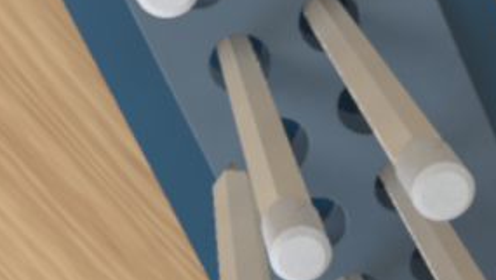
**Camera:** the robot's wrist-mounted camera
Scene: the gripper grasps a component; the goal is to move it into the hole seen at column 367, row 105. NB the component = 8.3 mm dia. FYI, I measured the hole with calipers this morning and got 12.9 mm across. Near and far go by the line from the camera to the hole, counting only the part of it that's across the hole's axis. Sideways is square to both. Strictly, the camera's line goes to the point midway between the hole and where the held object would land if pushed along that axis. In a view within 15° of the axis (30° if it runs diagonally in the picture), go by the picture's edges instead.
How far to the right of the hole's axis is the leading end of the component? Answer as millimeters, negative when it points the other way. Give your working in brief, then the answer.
Leading end at (231, 165), hole at (367, 105)
Gap along the axis ≈ 11.3 mm
Pushed straight in, it lands at (227, 147)
Its miss has a component of 146.0 px to the left
Scale that way ≈ 4.7 px/mm
Offset = 146.0 / 4.7 = 31.1 mm
Answer: -31.1
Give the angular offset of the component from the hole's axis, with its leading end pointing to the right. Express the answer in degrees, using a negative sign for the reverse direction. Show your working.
Leading end at (231, 165)
50 mm back along its center line: (244, 272)
If it were straight, that would be at (254, 271)
The difference has a component of 10.0 px to the left
At about 6.0 px/mm, that's 10.0 / 6.0 = 1.7 mm
Its back end leans asin(1.7 / 50) = 2° that way, so its leading end points to the right
Answer: +2
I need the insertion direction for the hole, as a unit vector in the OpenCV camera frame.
[0.00, -0.32, 0.95]
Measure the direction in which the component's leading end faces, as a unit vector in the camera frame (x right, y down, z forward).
[0.03, -0.32, 0.95]
